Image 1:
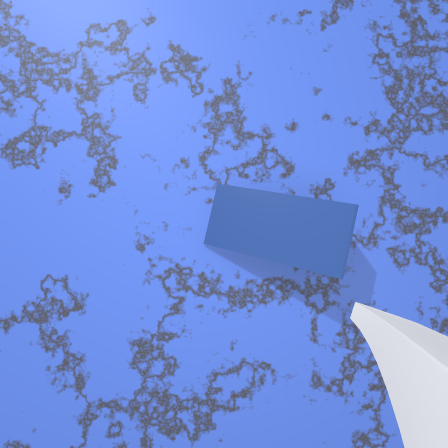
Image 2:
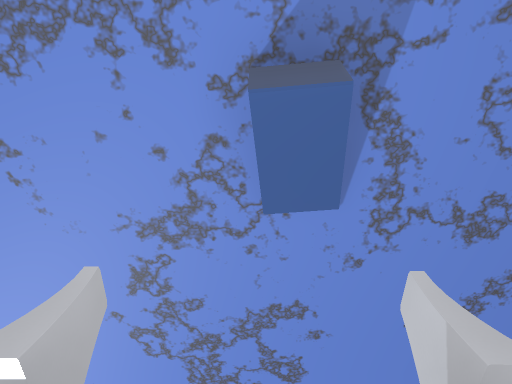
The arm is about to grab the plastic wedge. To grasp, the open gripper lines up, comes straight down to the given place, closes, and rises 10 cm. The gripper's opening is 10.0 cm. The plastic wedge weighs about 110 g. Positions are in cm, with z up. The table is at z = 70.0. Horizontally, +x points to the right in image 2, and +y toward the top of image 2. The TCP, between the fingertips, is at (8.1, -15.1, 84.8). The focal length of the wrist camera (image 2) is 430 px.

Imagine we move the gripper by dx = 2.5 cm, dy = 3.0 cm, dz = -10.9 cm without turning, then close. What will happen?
It's held firmly, and lifts cleanly.
